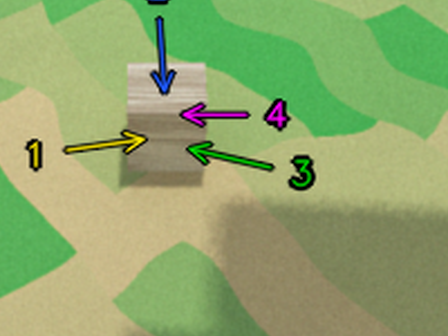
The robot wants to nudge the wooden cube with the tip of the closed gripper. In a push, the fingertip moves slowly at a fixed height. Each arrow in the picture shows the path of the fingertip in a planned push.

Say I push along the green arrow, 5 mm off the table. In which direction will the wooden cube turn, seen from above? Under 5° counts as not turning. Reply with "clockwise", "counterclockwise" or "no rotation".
clockwise
